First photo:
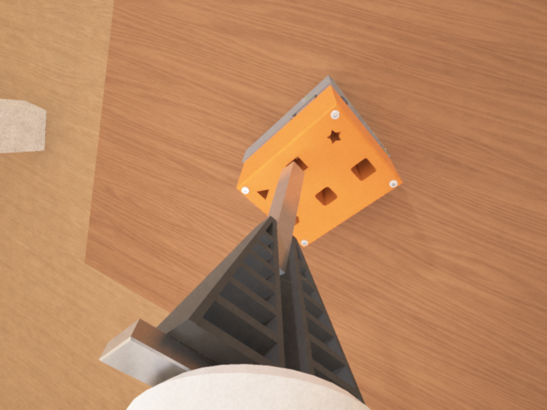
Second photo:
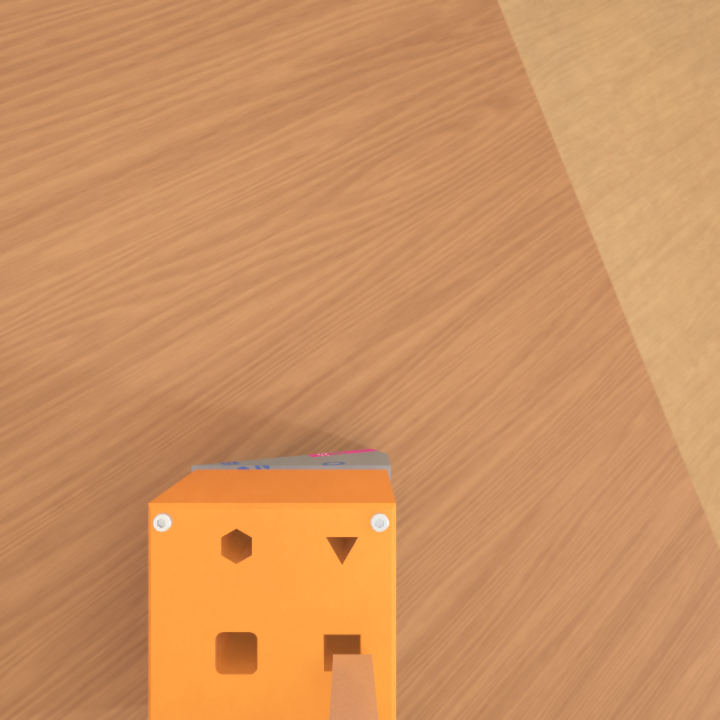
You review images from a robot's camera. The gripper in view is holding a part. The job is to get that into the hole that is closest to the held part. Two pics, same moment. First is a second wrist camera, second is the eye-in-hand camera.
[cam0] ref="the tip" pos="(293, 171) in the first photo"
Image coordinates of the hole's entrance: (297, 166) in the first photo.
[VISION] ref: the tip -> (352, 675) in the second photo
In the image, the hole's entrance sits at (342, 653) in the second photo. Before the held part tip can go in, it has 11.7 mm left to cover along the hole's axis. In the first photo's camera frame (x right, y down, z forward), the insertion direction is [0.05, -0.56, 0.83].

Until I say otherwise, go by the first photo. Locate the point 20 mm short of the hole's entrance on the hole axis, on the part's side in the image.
(296, 179)
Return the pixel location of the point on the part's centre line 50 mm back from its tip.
(281, 216)
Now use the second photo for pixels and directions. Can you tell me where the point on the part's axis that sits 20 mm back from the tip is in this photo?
(353, 712)
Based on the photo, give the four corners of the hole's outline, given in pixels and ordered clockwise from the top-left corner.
(323, 634), (360, 634), (360, 671), (323, 671)
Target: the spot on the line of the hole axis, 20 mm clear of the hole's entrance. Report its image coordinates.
(340, 695)
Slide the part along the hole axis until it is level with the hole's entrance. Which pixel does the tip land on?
(352, 652)
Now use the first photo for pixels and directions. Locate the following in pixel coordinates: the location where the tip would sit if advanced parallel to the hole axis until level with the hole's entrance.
(293, 164)
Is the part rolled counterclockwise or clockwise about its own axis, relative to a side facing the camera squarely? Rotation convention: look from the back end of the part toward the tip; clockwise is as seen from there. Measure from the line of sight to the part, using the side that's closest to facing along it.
clockwise
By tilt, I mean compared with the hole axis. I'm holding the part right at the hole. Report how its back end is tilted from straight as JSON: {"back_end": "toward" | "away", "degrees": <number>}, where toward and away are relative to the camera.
{"back_end": "away", "degrees": 5}
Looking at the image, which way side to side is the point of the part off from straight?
Right
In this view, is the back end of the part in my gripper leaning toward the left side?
Yes
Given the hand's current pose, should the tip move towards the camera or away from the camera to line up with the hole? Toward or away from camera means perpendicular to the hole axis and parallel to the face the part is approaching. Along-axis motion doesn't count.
away
